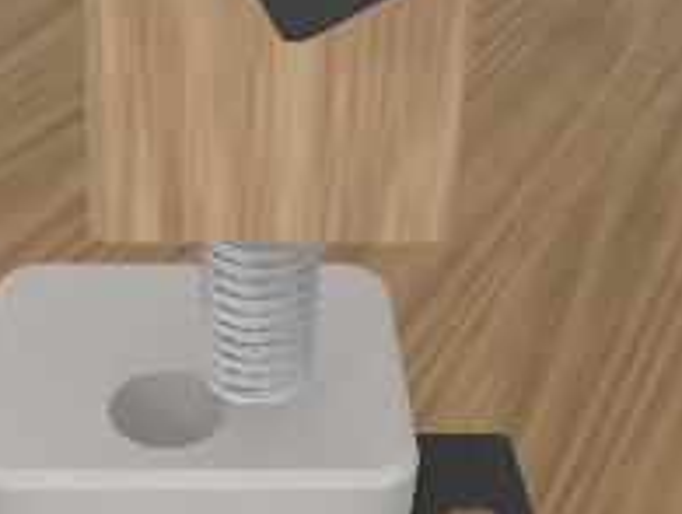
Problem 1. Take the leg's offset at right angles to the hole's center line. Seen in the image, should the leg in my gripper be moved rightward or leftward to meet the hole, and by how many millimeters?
Leftward, 8 mm

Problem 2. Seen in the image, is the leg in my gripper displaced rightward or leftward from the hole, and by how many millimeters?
Rightward, 8 mm

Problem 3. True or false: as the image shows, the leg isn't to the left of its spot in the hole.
True

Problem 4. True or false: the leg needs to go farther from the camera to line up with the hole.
False
